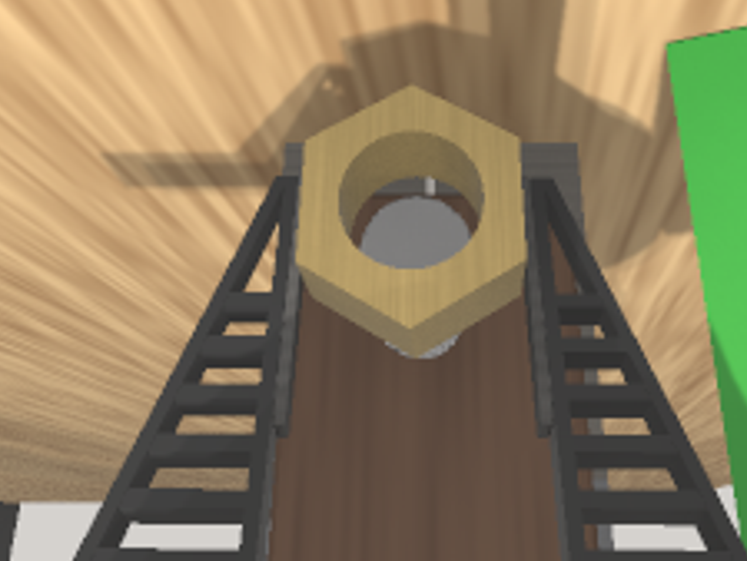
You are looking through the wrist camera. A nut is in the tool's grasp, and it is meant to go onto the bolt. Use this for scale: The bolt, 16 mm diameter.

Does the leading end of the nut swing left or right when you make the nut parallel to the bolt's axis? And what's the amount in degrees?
Left, 2°
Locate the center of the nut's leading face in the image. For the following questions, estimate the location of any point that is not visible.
(416, 238)
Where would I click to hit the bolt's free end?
(416, 249)
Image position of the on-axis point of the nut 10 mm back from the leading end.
(412, 208)
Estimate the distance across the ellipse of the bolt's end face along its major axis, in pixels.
107 px
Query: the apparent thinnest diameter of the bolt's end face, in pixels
105 px
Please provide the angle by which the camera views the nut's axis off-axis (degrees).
20°
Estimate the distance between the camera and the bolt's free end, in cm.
13.0 cm
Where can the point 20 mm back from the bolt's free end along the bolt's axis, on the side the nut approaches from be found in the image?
(414, 202)
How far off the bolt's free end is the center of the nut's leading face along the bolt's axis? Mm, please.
8.5 mm
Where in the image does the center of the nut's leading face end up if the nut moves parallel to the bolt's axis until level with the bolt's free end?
(417, 256)
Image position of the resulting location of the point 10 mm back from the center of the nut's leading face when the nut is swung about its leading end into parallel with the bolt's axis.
(415, 214)
